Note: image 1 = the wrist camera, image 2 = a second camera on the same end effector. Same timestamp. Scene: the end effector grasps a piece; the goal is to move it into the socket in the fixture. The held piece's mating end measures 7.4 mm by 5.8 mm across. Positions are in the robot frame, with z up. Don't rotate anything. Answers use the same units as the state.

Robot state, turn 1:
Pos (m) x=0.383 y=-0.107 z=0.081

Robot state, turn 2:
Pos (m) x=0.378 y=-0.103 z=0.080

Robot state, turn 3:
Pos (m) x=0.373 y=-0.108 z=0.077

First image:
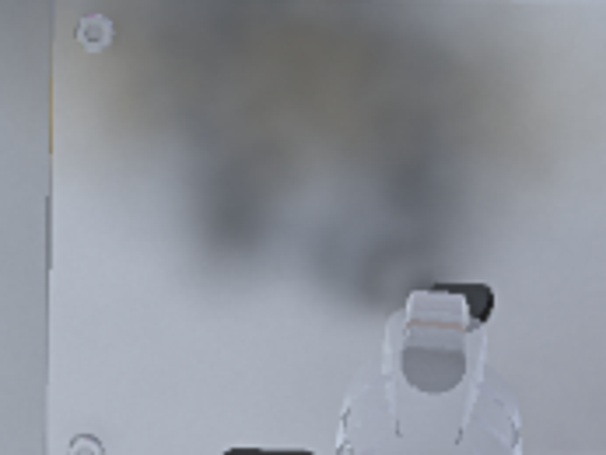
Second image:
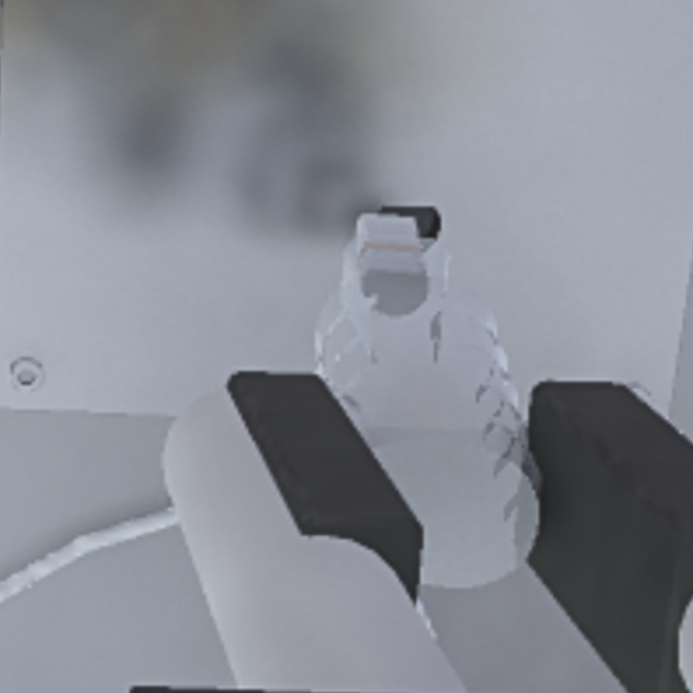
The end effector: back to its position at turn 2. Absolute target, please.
x=0.378 y=-0.103 z=0.080
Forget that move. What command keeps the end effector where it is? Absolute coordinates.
x=0.373 y=-0.108 z=0.077
